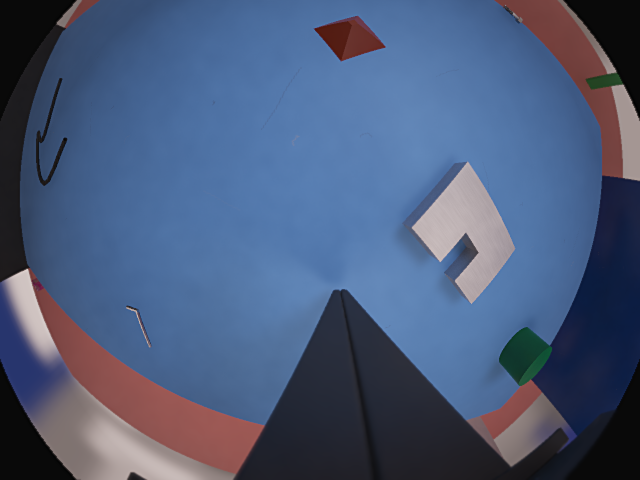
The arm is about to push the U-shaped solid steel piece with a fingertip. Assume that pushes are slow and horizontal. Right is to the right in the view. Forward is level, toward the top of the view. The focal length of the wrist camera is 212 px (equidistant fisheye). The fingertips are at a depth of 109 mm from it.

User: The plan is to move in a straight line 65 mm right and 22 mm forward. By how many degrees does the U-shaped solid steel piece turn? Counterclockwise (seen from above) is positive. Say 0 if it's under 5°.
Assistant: 0

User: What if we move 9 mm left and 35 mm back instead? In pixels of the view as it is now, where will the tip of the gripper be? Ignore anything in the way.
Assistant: (323, 342)

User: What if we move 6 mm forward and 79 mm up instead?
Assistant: (370, 431)

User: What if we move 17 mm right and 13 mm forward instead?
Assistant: (374, 270)
